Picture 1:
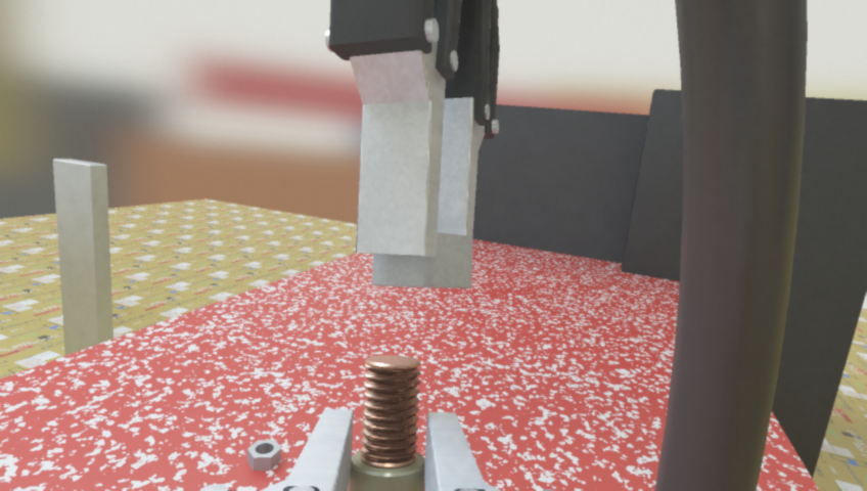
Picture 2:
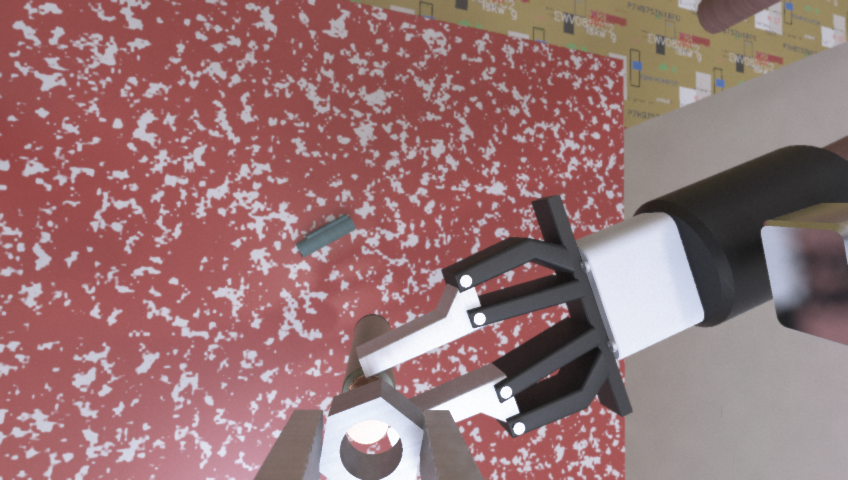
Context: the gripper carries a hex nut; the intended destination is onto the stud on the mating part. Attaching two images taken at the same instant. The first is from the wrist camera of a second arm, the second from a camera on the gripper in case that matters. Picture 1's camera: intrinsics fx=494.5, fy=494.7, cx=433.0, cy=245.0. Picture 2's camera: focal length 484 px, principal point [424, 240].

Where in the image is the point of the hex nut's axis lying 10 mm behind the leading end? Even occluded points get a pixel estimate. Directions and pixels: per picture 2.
[371, 444]
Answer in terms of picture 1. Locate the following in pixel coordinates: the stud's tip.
[393, 359]
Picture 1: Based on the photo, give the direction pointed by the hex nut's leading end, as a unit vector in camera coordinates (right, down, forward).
[-0.03, 1.00, -0.09]
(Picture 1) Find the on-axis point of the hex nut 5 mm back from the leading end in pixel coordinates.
[421, 268]
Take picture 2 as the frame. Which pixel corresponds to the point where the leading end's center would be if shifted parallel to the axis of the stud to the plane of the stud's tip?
[374, 399]
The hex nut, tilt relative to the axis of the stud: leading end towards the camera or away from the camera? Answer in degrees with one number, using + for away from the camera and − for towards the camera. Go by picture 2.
-1
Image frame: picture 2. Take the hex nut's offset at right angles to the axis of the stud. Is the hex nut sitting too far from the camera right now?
No
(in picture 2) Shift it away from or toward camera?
Away
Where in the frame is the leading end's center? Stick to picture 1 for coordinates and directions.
[420, 287]
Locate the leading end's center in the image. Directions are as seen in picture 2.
[373, 426]
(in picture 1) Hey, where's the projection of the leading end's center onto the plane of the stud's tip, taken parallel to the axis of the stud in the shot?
[417, 363]
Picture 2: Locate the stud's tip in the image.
[366, 422]
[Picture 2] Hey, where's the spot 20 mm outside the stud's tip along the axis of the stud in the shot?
[365, 452]
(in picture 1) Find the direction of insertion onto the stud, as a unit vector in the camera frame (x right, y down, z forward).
[-0.05, 1.00, -0.06]
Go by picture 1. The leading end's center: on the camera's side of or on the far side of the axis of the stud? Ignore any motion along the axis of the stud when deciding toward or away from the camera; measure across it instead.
camera's side
